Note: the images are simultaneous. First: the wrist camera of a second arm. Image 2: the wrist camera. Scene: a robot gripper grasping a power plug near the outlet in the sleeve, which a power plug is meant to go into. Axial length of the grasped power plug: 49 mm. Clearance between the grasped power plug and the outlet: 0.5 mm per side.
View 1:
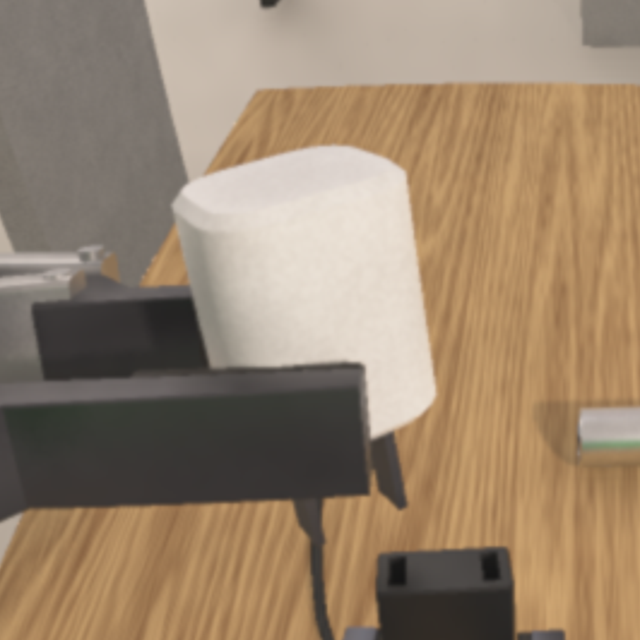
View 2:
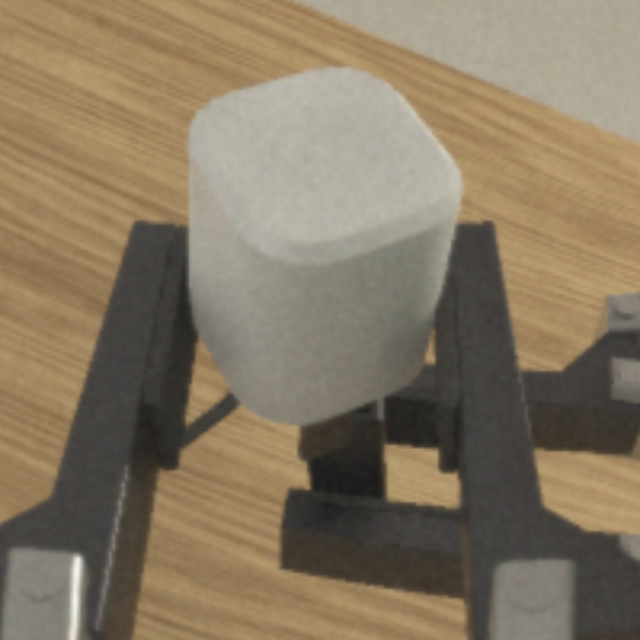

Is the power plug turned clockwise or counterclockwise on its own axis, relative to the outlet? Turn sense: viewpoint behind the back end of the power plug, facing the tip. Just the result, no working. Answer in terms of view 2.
Counterclockwise
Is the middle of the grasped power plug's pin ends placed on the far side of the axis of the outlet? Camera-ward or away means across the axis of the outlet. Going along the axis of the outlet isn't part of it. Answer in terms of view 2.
No
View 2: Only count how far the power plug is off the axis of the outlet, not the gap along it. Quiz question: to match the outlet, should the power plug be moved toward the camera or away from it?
Away from it
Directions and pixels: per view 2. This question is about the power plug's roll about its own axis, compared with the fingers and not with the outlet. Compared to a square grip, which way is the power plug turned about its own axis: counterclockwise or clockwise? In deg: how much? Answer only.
Counterclockwise, 30°
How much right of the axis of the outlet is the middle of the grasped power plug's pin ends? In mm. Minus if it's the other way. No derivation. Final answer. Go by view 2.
-6.3
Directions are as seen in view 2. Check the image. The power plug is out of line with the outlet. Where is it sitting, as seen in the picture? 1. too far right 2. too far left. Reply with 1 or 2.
2
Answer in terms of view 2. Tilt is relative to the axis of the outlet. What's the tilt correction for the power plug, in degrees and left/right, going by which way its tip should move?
6° right
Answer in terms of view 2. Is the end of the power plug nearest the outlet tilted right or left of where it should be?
left
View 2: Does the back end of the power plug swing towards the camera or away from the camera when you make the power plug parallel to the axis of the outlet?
Away
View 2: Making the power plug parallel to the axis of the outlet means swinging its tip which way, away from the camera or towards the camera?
Towards
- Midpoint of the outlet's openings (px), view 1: [443, 568]
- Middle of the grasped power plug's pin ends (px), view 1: [353, 518]
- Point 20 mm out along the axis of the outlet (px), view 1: [435, 437]
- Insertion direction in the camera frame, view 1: [0.01, 0.94, 0.34]
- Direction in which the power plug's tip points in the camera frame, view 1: [0.08, 0.88, 0.46]
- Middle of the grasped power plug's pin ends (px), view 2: [299, 413]
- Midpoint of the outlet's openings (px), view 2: [342, 370]
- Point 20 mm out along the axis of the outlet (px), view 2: [335, 271]
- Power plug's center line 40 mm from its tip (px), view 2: [319, 208]
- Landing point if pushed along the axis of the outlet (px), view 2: [302, 439]
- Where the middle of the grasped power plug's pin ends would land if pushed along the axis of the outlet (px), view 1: [357, 552]
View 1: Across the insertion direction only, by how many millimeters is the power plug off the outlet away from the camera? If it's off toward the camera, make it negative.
+5.8 mm
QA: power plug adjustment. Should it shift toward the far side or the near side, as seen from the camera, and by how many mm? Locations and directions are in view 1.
Near side, 5.8 mm
